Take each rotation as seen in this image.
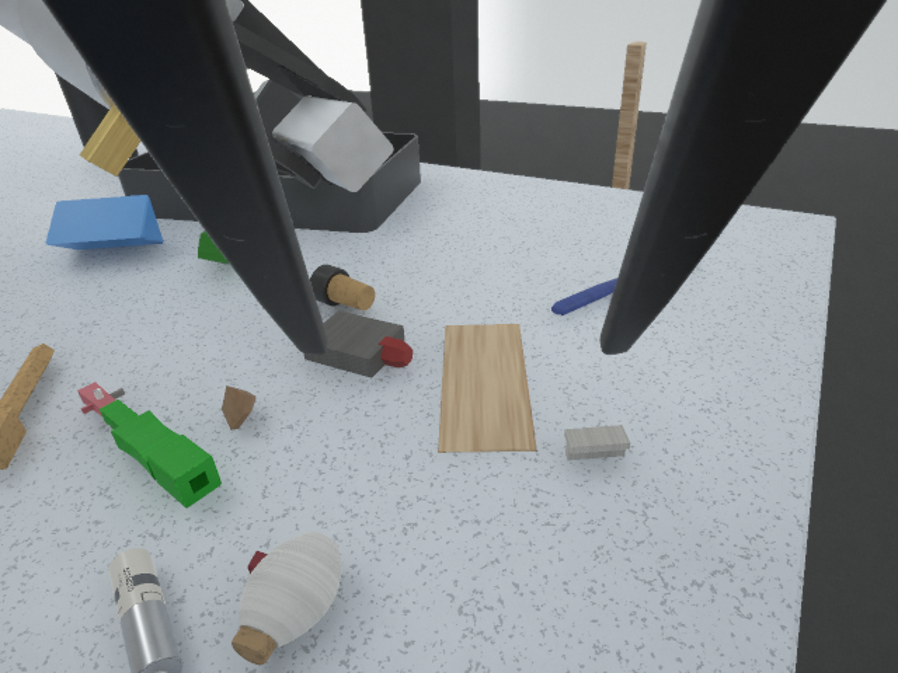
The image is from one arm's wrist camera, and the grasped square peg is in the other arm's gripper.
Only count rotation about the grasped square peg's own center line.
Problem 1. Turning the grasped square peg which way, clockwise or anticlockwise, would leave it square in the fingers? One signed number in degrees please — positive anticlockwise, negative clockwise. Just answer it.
7.7
